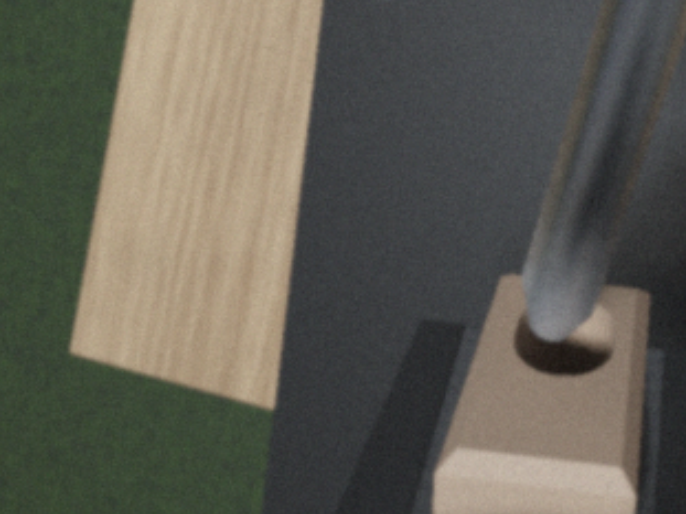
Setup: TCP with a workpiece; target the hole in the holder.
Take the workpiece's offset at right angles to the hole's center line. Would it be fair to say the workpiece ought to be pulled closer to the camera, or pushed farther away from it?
pushed

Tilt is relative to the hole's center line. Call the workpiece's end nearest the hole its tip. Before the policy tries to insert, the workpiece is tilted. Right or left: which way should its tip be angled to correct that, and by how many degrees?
Right, 11 degrees

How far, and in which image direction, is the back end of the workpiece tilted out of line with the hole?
11° to the right

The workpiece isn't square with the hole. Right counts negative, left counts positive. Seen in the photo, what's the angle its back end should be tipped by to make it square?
11°

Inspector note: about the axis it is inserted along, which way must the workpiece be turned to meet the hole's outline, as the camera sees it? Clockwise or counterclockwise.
clockwise

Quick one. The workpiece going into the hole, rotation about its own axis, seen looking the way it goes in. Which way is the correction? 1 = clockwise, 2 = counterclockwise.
1

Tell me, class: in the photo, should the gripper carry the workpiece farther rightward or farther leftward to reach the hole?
It should carry it farther rightward.

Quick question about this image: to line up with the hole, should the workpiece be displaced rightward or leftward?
It should be displaced rightward.
